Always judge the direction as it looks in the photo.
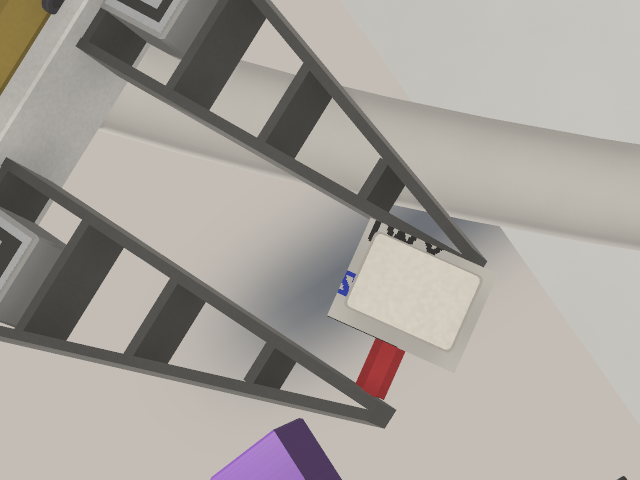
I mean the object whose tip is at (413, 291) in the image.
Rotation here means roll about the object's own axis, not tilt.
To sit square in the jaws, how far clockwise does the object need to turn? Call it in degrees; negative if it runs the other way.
8
